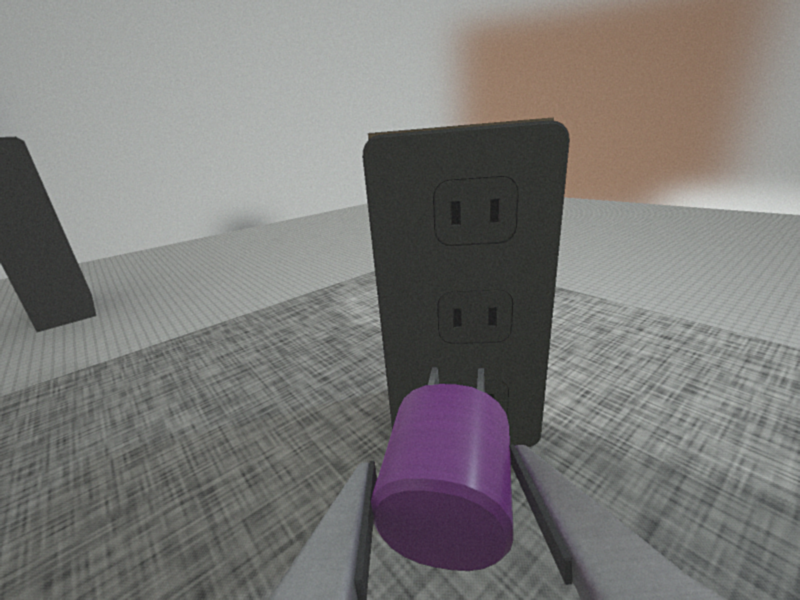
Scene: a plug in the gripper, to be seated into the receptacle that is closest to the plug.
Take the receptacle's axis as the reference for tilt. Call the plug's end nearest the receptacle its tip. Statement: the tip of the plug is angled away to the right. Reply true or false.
true
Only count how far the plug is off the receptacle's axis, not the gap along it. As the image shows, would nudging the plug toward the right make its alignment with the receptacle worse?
No
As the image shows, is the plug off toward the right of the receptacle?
No
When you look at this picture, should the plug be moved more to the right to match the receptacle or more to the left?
right
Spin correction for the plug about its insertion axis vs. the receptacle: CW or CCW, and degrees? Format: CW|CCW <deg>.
CW 3
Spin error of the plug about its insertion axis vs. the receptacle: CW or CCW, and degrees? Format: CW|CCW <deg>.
CCW 3
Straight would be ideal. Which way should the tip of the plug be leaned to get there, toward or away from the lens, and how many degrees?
Away from the lens, 2°
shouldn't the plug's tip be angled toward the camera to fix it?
no
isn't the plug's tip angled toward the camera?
yes
